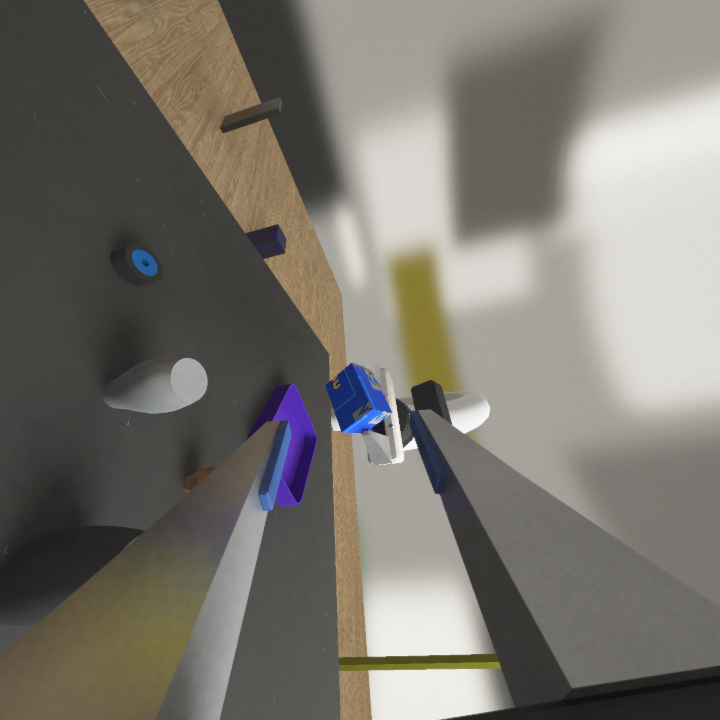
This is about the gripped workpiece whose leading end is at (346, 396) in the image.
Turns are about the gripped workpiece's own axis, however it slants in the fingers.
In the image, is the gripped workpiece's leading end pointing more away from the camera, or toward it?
toward
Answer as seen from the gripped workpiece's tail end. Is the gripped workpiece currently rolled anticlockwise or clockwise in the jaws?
clockwise
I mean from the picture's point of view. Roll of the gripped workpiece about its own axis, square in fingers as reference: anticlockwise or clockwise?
anticlockwise
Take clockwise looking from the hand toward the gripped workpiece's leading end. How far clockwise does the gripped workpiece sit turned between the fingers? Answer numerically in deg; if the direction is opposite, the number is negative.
19
